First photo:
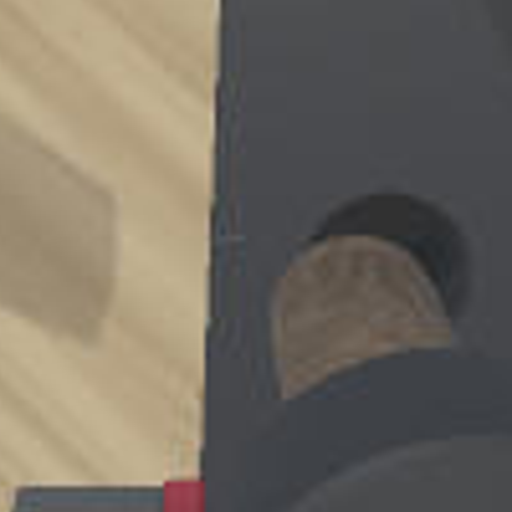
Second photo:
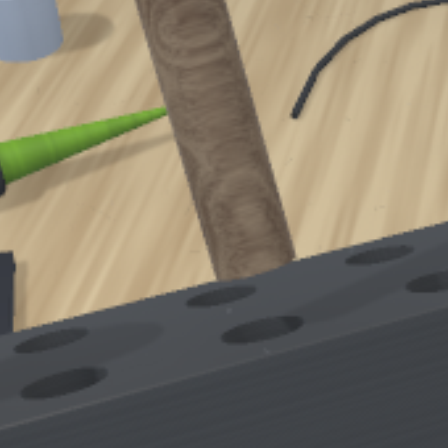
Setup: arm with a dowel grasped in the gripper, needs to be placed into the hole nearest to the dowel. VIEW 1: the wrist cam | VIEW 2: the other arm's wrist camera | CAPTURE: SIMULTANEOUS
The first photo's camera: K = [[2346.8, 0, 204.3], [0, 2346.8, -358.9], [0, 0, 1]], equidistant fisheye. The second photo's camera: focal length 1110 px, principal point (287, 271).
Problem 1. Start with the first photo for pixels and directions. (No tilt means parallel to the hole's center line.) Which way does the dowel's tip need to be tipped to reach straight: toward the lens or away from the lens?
Toward the lens, by 3°.
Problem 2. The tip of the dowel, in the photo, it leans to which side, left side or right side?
left
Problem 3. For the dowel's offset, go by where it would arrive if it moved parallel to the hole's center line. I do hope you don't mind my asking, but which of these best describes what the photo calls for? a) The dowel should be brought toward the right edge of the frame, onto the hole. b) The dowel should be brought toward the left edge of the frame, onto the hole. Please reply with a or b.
a
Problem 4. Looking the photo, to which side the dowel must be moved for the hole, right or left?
Right
